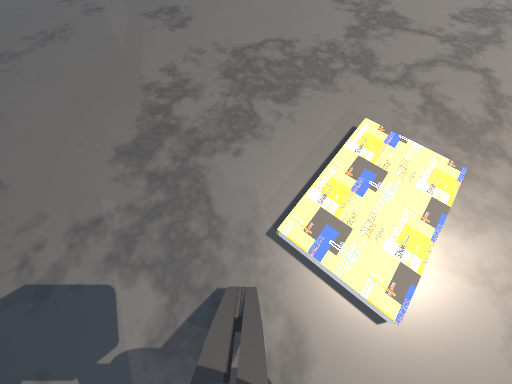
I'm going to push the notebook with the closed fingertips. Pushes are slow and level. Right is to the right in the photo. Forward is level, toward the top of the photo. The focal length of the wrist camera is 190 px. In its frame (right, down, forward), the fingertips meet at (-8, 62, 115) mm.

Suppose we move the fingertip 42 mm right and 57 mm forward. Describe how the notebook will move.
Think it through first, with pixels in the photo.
The push goes from (242, 293) to (302, 204).
In the photo, it goes mostly up.
The center of mass is at (374, 199).
The push's line passes left of the center of mass.
Pushing up, left of the center of mass, turns it clockwise.
Answer: It slides, and turns clockwise by about 15° (seen from above).

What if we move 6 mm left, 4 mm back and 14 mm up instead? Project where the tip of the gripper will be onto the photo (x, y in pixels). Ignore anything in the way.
(228, 303)

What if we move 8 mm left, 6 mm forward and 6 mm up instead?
(228, 282)
